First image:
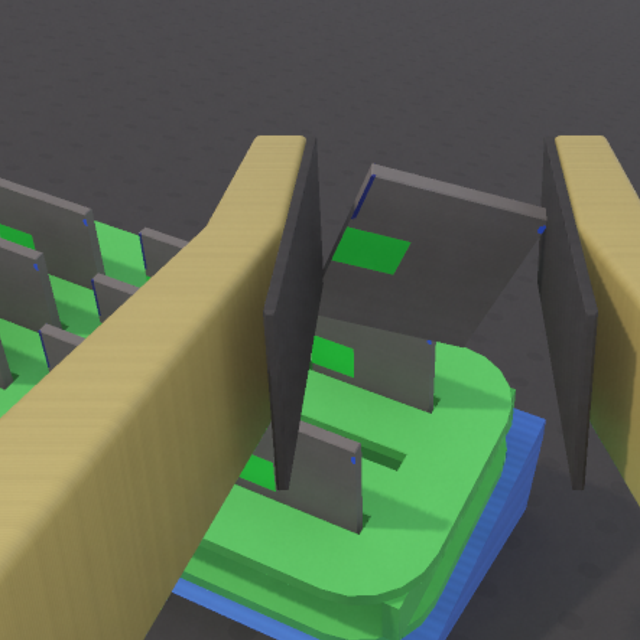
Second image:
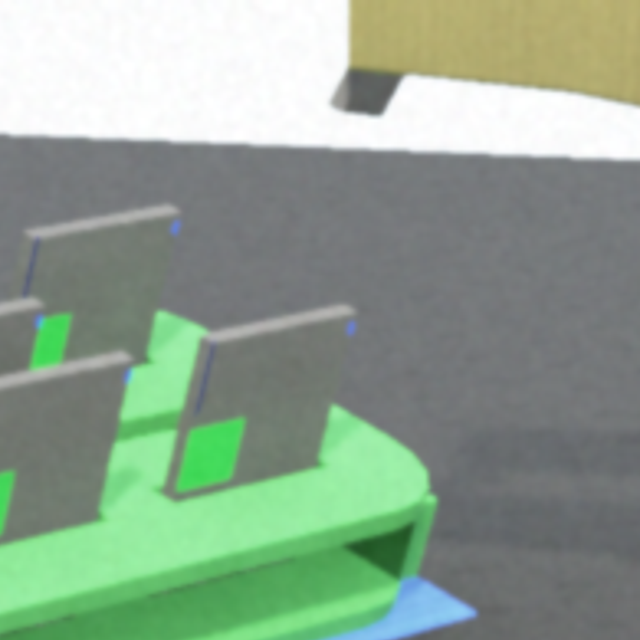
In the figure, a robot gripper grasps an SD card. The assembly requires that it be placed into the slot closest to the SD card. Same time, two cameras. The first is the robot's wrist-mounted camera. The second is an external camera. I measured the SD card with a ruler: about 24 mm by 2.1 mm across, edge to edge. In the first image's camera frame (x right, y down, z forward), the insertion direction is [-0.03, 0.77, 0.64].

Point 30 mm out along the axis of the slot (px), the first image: [331, 315]
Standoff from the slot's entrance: 39.7 mm
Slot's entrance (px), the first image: [335, 436]
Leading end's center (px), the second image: [354, 112]
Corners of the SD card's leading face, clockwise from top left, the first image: [307, 301], [463, 336], [462, 348], [306, 313]
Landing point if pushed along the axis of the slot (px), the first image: [385, 492]

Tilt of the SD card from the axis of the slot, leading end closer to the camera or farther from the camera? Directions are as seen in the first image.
Farther
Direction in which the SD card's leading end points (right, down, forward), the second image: [-0.46, 0.85, 0.27]
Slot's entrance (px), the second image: [153, 423]
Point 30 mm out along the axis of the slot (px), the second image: [211, 182]

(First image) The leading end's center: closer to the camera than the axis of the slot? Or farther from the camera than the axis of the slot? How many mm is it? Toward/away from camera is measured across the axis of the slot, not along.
Closer, 12.3 mm

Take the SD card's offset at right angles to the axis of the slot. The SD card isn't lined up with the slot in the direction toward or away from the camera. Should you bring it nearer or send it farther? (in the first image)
Farther
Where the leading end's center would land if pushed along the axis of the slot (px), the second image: [273, 430]

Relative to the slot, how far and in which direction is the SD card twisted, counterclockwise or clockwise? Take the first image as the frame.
It's twisted 24.4° counterclockwise.

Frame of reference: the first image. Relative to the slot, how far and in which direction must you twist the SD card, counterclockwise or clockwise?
Twist it 24.4° clockwise.

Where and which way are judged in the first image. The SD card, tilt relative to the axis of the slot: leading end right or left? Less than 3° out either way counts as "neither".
Left

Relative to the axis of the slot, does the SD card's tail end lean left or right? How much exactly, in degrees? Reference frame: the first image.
Right, 17.0°

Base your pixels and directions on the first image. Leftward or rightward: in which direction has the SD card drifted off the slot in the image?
Rightward

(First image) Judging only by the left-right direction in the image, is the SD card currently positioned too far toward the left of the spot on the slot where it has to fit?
No
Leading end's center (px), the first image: [386, 325]

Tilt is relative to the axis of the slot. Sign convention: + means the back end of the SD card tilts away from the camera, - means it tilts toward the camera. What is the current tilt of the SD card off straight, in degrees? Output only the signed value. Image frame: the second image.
+14.9
